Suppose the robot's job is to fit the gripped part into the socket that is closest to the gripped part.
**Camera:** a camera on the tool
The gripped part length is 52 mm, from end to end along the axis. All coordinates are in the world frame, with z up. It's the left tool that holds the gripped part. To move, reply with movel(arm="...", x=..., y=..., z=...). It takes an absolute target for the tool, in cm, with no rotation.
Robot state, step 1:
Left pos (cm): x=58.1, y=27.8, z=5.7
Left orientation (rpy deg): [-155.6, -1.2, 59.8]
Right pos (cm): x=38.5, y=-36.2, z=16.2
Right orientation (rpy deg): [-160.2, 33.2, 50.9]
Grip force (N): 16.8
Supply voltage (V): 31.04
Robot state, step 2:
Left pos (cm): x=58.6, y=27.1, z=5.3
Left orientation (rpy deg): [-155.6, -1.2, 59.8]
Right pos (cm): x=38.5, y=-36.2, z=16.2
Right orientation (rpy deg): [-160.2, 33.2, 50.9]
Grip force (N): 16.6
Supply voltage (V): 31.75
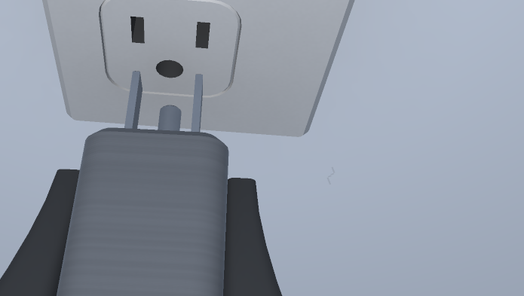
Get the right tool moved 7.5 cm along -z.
movel(arm="right", x=38.5, y=-36.2, z=8.7)
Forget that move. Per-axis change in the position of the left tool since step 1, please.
x=0.5, y=-0.7, z=-0.4
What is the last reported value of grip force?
16.6 N
